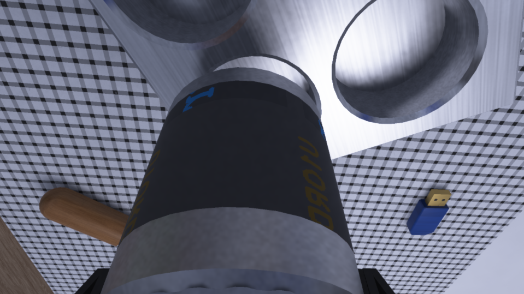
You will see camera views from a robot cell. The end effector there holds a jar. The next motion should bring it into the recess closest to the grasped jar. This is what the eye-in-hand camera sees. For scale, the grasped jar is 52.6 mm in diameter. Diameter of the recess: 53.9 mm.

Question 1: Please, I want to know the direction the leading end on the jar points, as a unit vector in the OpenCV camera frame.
[-0.01, -0.69, 0.73]
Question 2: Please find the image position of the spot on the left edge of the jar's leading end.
(174, 129)
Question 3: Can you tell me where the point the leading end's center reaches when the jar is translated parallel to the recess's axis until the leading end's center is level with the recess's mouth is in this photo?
(248, 96)
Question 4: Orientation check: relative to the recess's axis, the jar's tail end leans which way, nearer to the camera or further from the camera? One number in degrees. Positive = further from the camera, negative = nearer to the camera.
+6
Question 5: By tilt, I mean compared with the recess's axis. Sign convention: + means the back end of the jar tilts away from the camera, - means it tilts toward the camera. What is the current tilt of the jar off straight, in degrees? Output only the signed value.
+6
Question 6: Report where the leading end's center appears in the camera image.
(245, 132)
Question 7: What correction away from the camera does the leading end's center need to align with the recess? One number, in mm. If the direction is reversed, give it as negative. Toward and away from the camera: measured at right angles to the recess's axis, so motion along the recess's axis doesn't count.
+10
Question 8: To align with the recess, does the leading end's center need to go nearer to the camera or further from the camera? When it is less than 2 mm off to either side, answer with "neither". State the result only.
further
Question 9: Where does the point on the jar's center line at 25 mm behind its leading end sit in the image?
(242, 189)
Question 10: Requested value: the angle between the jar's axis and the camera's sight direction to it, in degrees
41
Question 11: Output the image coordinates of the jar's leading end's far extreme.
(243, 178)
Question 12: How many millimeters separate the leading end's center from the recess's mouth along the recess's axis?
27 mm
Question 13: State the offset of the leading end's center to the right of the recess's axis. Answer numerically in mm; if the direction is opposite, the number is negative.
-4
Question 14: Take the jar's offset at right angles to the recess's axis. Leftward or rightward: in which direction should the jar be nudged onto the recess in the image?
Rightward
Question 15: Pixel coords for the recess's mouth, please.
(255, 117)
